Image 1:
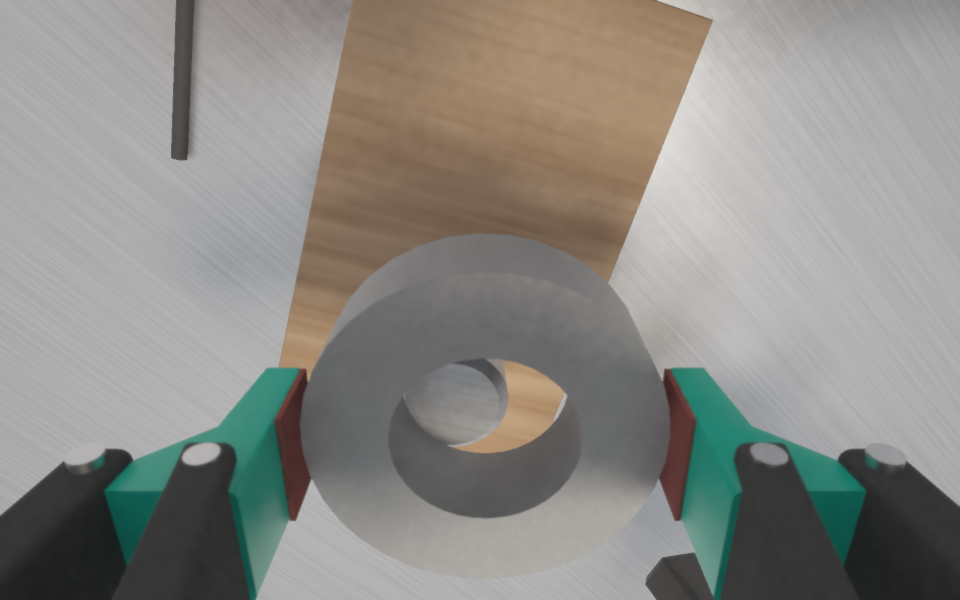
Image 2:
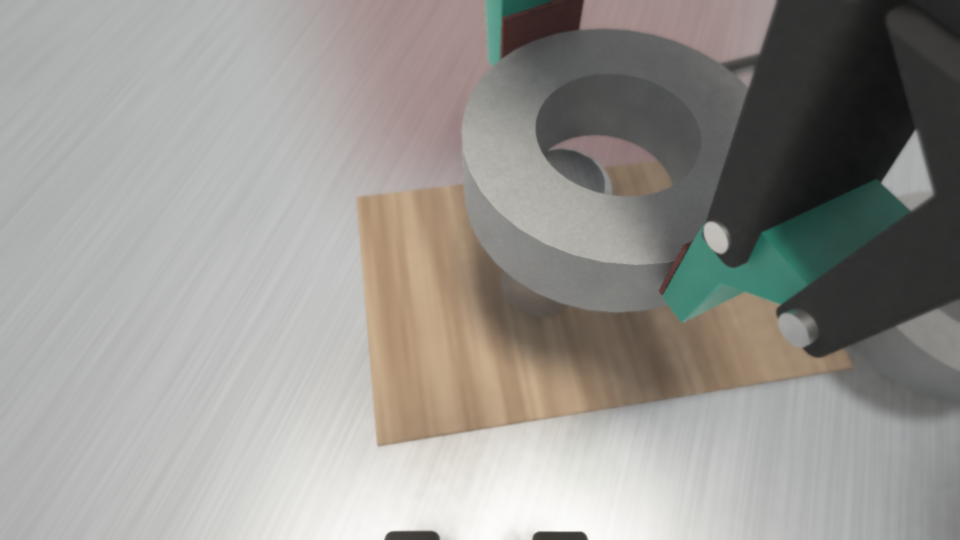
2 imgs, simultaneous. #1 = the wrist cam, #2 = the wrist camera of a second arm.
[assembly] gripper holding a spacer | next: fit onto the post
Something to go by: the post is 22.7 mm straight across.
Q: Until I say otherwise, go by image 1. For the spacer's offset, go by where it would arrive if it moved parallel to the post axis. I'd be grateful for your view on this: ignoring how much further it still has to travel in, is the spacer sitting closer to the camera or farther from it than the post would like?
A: closer

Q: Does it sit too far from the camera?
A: No.

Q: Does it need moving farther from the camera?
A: Yes.

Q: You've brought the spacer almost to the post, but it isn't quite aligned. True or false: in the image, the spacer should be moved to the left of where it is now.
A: True

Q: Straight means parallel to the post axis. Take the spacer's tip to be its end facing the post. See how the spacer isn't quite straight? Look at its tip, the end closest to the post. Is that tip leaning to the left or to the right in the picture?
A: Right

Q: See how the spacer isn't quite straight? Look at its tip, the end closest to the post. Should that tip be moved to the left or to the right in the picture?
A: Left

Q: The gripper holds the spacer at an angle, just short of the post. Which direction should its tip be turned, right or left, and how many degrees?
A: Left, 3 degrees
